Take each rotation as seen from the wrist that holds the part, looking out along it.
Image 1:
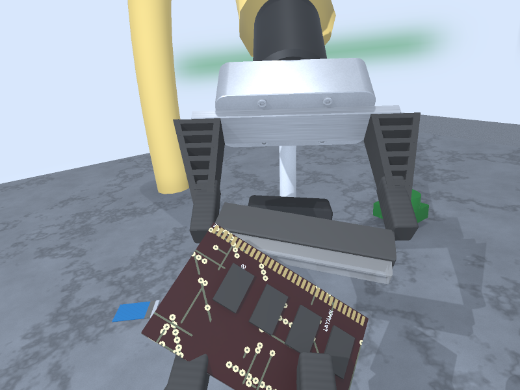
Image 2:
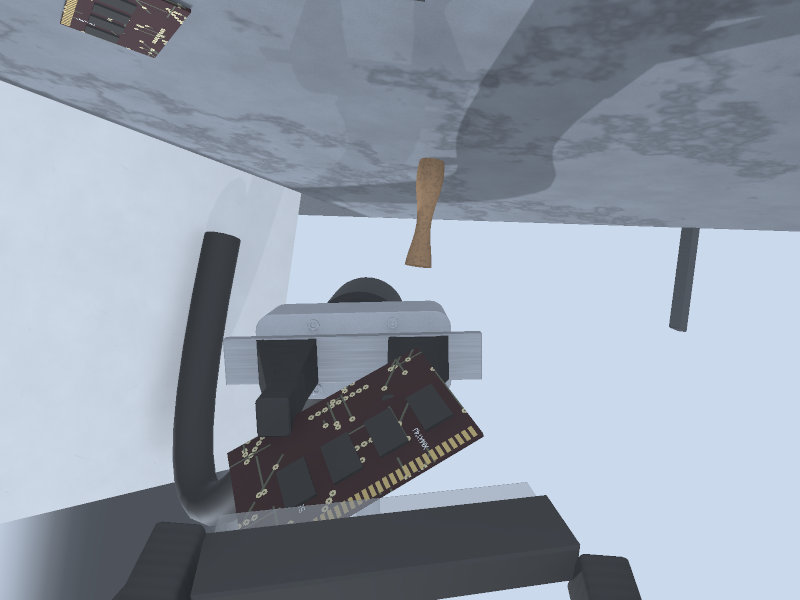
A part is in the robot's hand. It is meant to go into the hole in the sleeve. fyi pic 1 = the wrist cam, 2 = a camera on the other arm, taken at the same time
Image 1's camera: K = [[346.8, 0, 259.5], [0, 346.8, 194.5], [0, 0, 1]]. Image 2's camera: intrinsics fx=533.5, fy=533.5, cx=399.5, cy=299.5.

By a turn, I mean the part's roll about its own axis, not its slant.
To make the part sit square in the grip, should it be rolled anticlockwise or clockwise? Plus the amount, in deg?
19° anticlockwise
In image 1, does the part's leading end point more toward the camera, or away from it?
away
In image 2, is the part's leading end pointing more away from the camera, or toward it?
toward
